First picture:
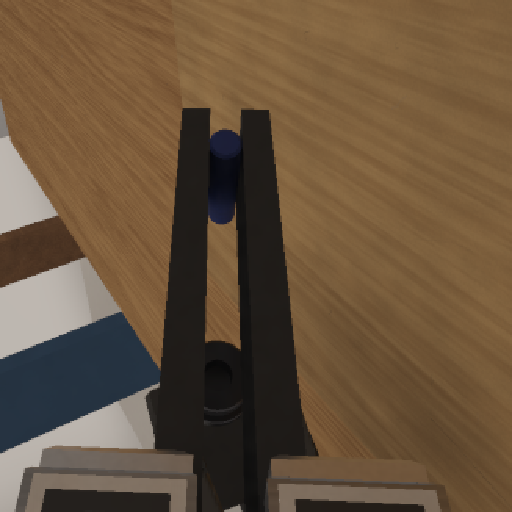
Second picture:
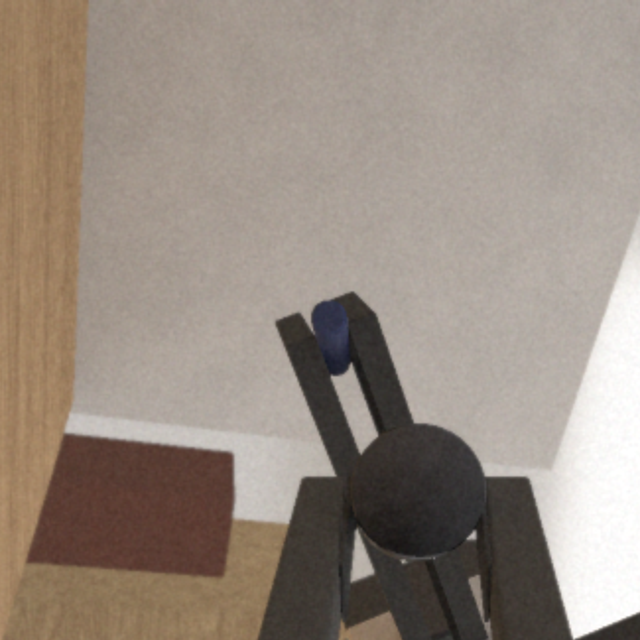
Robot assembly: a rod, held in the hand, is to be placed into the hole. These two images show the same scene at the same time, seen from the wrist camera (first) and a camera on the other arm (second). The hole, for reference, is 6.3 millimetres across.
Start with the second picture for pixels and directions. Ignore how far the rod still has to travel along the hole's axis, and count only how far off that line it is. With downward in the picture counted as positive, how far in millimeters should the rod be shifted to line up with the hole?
+30.8 mm
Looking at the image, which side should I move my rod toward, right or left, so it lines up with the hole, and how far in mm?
Right, 12.8 mm
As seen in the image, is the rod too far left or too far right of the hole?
Too far left
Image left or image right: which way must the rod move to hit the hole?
Image right
